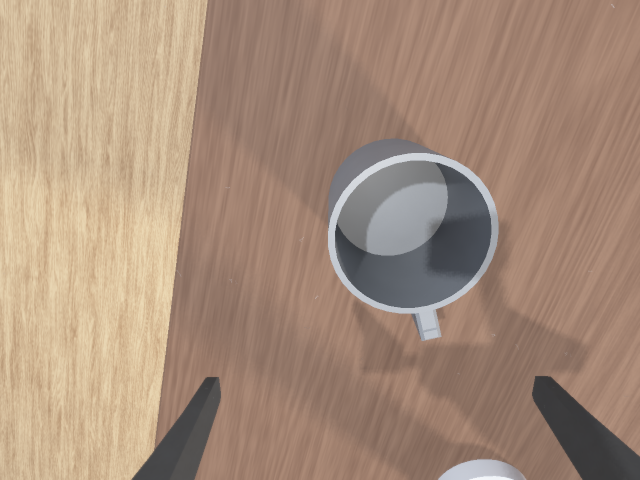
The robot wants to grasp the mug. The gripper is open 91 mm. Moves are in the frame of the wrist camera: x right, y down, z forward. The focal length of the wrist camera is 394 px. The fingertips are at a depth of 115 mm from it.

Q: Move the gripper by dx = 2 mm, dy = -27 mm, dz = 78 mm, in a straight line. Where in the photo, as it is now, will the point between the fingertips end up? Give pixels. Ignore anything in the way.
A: [356, 271]

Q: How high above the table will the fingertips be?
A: 95 mm

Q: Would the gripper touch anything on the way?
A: No

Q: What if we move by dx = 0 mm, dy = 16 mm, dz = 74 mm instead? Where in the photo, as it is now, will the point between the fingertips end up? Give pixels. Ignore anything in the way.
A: [353, 362]

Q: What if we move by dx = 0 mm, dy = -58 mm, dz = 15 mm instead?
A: [368, 191]

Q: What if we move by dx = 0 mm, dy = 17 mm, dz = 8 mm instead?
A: [371, 431]
